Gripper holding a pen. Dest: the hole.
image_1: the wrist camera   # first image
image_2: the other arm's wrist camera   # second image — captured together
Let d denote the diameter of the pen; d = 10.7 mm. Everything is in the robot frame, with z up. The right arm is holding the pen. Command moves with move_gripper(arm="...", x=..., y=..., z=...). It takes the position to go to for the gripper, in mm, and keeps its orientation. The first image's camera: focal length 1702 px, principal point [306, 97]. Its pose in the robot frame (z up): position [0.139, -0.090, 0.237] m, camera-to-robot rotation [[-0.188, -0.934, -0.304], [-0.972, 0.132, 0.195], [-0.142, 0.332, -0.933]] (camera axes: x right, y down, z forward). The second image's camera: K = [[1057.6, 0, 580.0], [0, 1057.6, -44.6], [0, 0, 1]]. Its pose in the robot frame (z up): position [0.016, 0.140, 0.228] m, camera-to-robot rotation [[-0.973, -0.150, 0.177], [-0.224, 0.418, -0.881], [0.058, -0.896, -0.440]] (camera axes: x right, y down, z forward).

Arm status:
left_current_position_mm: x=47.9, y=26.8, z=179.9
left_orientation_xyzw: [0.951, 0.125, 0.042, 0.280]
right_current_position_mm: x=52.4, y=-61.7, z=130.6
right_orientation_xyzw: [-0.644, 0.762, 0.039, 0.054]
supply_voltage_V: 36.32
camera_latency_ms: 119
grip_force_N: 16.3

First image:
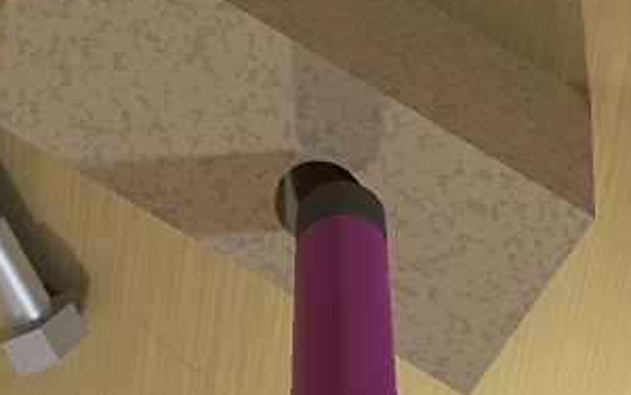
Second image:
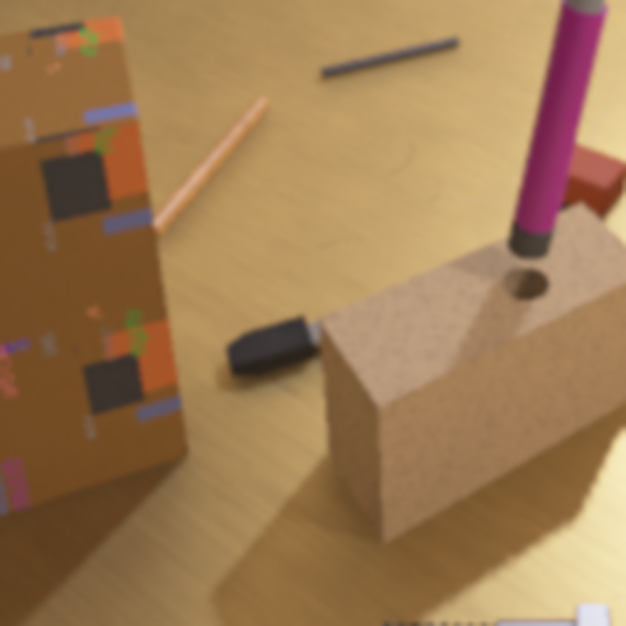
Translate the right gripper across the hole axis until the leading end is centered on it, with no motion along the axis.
move_gripper(arm="right", x=51.4, y=-58.0, z=130.6)

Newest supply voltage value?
36.32 V

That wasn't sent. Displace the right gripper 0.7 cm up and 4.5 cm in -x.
move_gripper(arm="right", x=7.4, y=-61.7, z=137.6)
